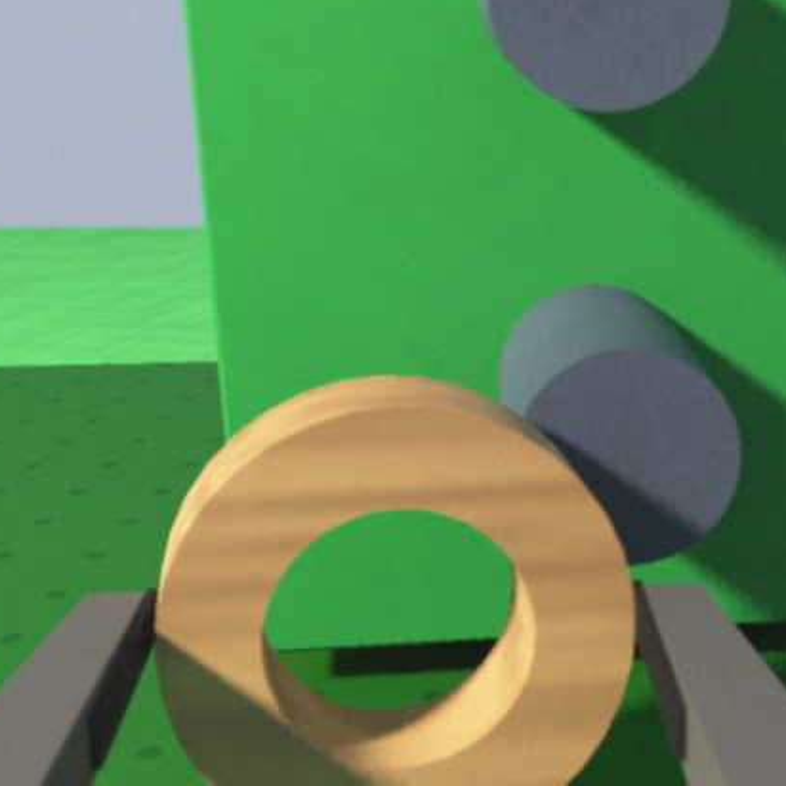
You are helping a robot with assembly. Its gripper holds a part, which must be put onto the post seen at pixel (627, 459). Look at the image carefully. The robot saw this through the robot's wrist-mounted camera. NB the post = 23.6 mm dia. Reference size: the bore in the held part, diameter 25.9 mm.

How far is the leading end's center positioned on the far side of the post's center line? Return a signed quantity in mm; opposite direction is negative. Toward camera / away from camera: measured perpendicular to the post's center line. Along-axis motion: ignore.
8.4
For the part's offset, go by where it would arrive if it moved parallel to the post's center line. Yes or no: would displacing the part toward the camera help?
Yes
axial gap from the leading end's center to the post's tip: 6.1 mm
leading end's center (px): (386, 591)
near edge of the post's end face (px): (613, 350)
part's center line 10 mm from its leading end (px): (396, 630)
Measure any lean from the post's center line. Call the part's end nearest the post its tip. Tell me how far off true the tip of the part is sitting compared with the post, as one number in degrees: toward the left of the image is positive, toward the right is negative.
7°
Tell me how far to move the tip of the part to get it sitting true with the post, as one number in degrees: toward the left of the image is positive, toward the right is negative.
-7°
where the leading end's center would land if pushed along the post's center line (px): (388, 569)
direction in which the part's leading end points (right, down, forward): [-0.12, -0.20, 0.97]
